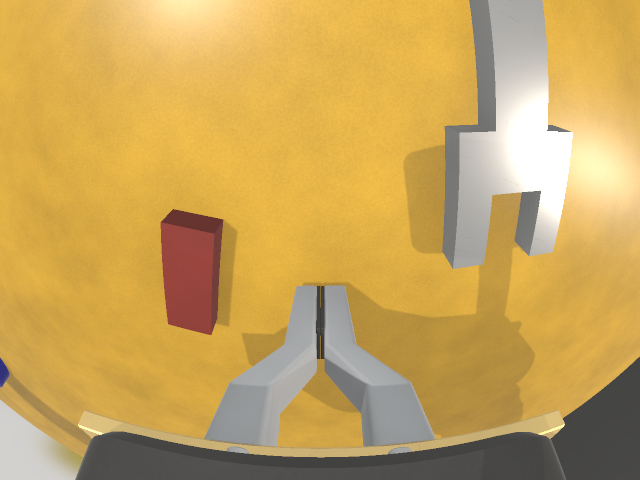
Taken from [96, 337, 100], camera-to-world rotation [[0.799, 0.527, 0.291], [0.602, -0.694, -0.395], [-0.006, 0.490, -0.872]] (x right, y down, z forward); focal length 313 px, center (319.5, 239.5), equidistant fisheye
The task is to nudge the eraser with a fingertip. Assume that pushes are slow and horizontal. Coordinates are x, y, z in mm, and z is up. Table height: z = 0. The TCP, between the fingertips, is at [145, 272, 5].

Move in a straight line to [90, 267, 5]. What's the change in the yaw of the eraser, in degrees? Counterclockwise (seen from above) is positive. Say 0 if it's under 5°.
38

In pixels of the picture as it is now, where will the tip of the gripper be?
[193, 237]

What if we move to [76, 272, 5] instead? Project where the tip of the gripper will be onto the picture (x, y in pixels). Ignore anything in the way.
[168, 208]

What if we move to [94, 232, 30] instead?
[147, 340]
